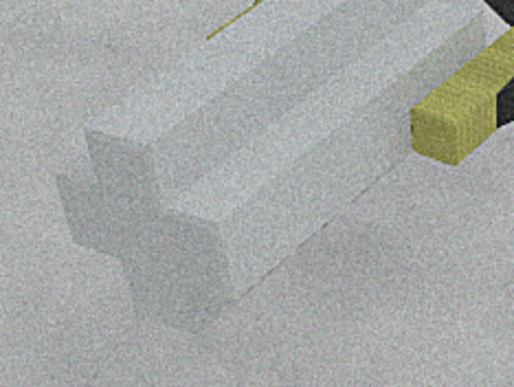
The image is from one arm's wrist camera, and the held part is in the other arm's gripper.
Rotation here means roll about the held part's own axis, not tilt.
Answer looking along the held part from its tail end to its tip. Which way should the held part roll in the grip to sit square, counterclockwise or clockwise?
Counterclockwise
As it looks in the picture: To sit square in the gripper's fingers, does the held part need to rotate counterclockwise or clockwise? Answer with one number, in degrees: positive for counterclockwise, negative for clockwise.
-6
